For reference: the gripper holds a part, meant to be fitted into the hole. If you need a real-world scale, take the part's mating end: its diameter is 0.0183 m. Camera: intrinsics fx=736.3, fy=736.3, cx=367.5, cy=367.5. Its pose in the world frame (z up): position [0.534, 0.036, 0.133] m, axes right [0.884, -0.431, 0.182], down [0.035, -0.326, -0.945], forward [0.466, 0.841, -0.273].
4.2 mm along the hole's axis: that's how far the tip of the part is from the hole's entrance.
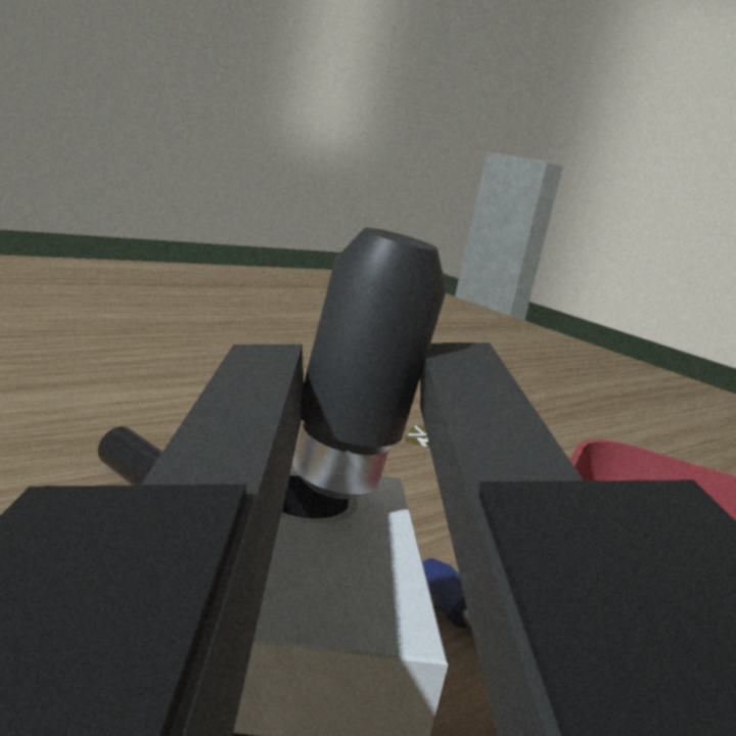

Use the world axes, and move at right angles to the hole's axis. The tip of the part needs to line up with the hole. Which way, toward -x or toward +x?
-x
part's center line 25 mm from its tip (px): x=364, y=371
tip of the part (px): x=333, y=482
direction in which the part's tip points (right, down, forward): [-0.26, 0.92, 0.29]
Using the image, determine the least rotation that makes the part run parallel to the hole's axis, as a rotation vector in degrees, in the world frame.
[-3, -3, 0]
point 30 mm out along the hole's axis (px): x=328, y=359
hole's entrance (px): x=304, y=496
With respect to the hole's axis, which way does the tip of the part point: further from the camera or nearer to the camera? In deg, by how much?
1° further
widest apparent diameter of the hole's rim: 91 px
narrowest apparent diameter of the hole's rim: 41 px
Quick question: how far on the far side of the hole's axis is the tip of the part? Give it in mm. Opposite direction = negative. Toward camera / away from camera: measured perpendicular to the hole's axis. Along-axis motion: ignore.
0
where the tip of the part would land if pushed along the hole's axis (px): x=329, y=501
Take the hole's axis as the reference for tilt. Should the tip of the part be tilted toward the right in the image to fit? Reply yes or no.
yes
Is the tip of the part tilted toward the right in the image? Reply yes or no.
no
